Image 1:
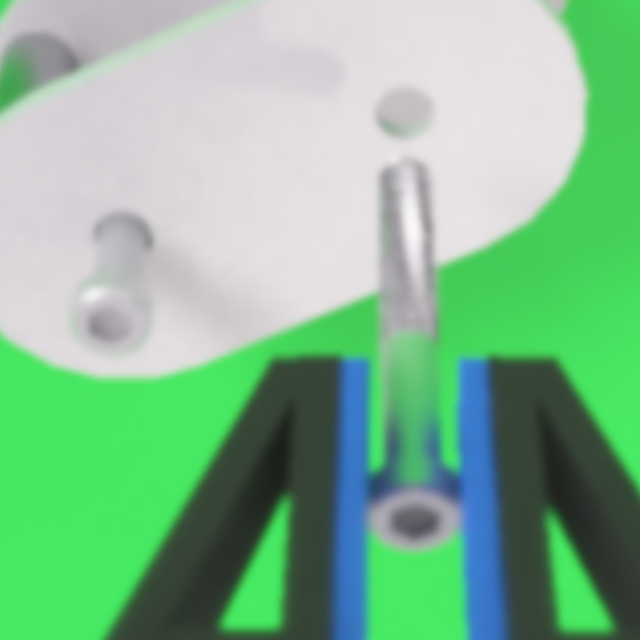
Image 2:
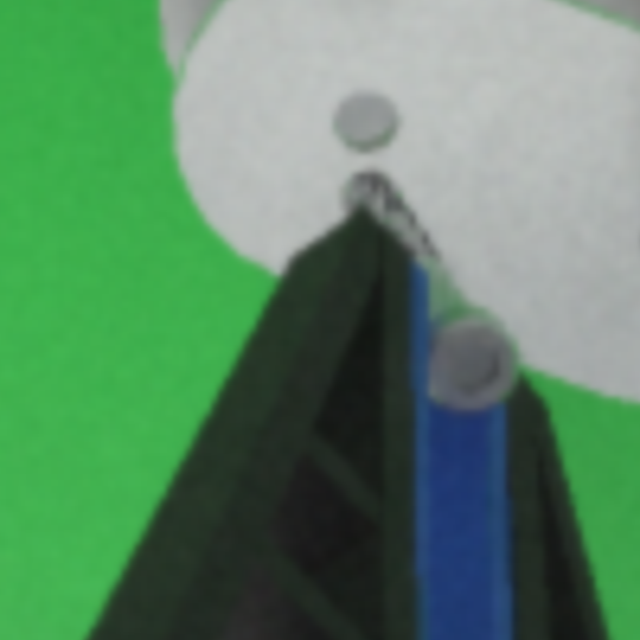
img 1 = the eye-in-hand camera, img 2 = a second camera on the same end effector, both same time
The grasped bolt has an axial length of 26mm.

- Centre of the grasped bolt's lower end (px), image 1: (404, 175)
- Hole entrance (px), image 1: (405, 113)
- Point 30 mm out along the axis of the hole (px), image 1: (410, 433)
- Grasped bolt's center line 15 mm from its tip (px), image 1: (410, 366)
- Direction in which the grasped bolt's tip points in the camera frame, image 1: [0.00, -0.70, 0.71]
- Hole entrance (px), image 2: (366, 122)
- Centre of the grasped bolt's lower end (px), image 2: (368, 195)
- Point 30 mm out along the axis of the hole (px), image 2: (426, 367)
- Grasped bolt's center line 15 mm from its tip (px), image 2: (426, 291)
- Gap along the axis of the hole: 8.3 mm
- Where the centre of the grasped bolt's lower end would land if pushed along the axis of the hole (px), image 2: (354, 134)
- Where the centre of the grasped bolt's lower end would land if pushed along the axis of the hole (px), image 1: (403, 99)

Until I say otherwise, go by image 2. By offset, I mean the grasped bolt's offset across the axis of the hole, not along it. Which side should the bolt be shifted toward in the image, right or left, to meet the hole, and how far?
Right, 0.8 mm

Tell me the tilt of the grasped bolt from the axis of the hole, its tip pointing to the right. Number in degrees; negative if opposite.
-6

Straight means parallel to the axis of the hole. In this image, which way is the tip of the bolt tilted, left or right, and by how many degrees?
Left, 6 degrees

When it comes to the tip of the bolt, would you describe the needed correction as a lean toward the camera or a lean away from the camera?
Toward

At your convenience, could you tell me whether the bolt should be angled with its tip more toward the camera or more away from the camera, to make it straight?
Toward

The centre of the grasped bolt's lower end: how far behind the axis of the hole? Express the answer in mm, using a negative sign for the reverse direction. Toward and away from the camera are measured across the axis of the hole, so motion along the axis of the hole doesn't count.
0.5
